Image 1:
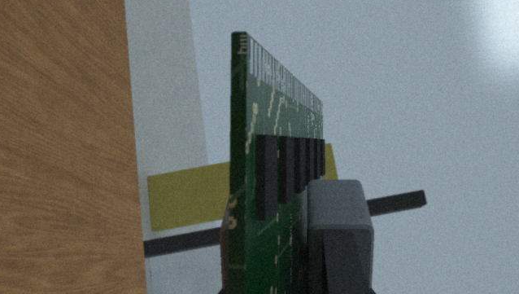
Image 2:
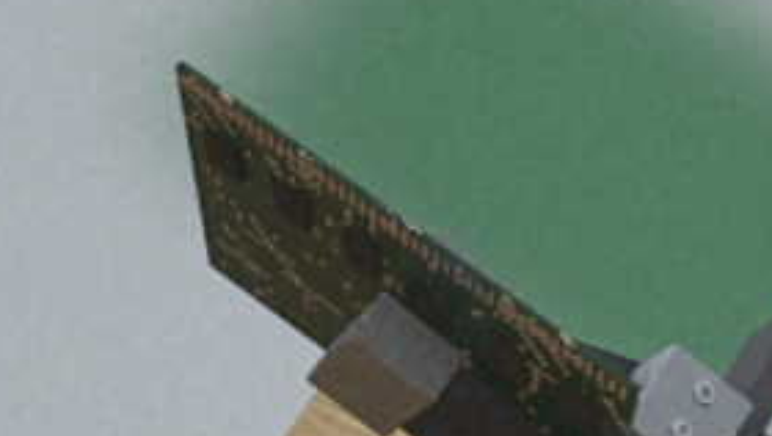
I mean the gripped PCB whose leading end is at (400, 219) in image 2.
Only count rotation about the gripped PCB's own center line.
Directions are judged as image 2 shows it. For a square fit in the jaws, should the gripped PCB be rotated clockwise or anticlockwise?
Anticlockwise
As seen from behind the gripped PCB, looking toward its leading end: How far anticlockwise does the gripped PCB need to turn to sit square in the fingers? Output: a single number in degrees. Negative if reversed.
-8
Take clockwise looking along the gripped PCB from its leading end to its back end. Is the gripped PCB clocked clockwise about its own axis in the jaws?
Yes
